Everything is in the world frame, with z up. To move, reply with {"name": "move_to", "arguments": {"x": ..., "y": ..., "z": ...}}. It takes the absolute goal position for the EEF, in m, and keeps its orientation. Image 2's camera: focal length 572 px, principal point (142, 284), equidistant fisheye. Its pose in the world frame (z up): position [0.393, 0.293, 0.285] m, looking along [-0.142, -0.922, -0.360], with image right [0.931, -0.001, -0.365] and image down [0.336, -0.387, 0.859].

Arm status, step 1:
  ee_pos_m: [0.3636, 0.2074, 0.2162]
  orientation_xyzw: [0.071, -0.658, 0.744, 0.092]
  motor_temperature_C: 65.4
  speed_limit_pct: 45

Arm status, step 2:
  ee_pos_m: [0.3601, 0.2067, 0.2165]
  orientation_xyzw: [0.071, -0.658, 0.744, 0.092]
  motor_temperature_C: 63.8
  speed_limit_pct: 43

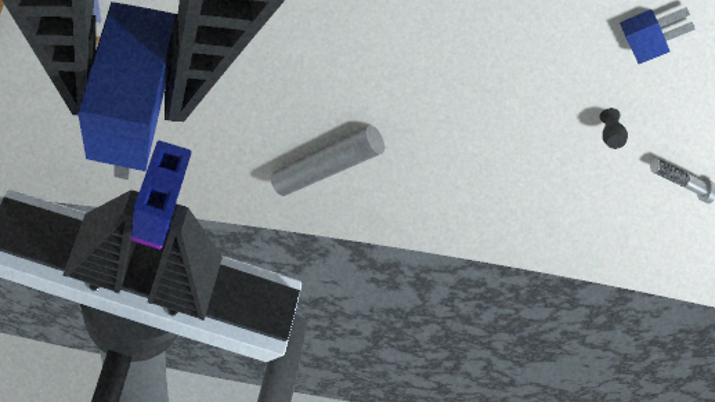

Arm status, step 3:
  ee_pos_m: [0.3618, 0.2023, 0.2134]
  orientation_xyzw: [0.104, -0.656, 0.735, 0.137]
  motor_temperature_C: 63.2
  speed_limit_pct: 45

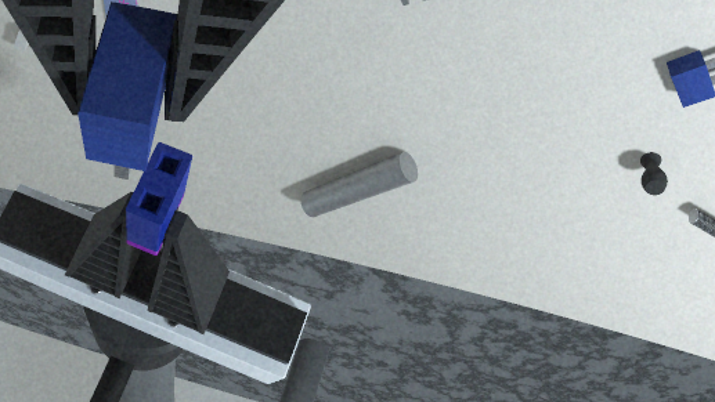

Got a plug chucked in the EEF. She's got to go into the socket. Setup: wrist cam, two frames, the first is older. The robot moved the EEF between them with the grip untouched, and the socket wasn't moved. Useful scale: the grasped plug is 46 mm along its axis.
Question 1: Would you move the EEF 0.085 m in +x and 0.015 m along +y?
{"name": "move_to", "arguments": {"x": 0.4468, "y": 0.2173, "z": 0.2134}}
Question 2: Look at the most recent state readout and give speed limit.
45%
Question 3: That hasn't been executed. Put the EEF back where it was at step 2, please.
{"name": "move_to", "arguments": {"x": 0.3601, "y": 0.2067, "z": 0.2165}}
